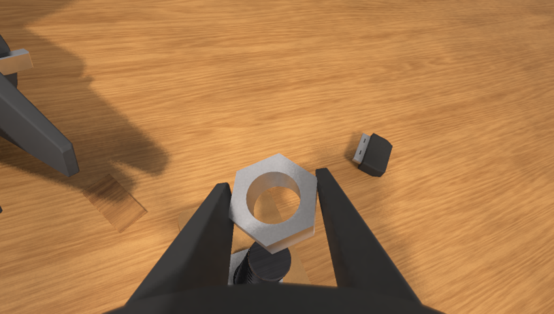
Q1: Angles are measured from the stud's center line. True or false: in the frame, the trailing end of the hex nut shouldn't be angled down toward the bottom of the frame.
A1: True
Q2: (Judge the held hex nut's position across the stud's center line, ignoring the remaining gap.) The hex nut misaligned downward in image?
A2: No
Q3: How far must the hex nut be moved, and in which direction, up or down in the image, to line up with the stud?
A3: 16.2 mm down
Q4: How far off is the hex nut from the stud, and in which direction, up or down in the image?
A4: 16.2 mm up
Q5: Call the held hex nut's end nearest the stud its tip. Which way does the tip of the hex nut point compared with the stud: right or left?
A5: Right
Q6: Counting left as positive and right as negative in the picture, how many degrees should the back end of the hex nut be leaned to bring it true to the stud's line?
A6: -21°
